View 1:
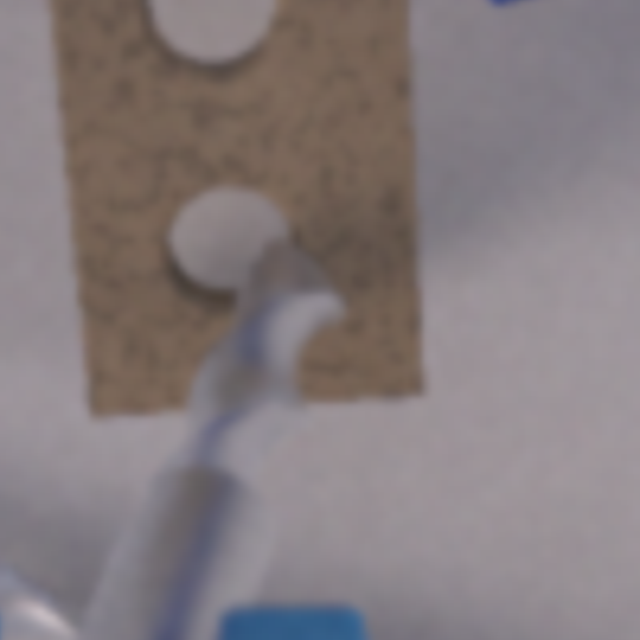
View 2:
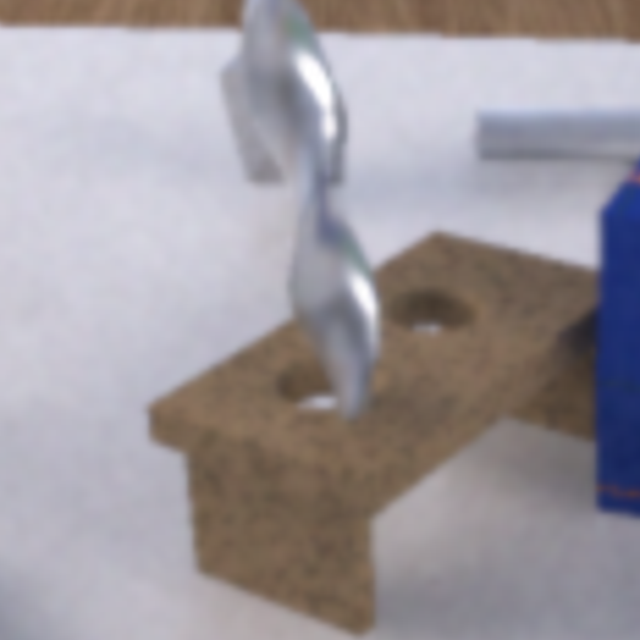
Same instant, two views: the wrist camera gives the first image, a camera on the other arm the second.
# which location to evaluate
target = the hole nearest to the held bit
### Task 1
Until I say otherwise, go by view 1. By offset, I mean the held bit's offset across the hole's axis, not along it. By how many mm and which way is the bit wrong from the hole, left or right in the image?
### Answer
6 mm right
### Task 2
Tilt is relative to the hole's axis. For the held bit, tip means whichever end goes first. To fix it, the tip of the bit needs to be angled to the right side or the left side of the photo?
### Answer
It needs to be angled to the left side.
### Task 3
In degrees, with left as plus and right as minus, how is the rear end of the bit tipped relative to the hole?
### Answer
+10°
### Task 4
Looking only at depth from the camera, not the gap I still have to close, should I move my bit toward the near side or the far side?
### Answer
Toward the near side.
